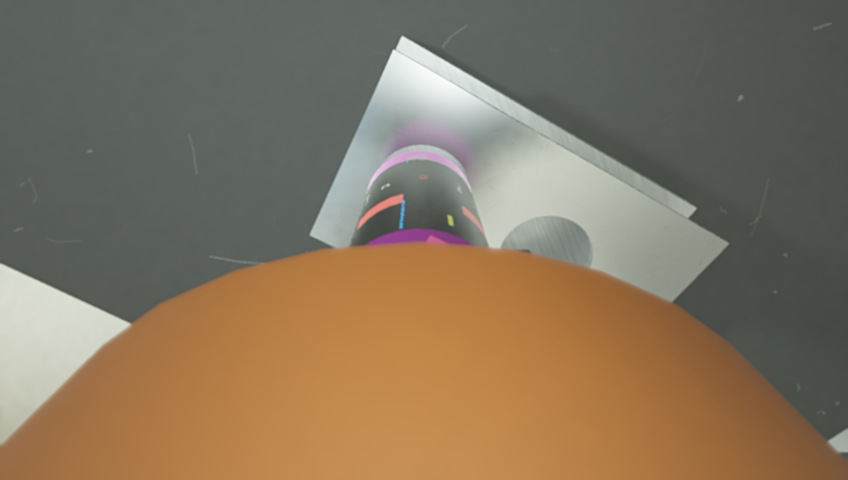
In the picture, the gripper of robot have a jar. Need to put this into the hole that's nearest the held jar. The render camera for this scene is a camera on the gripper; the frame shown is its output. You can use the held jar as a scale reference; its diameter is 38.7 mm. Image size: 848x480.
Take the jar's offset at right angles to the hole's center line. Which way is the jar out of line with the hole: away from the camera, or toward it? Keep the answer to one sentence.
It is out of line toward the camera.

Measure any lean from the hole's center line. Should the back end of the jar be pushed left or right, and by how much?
Left, 5°
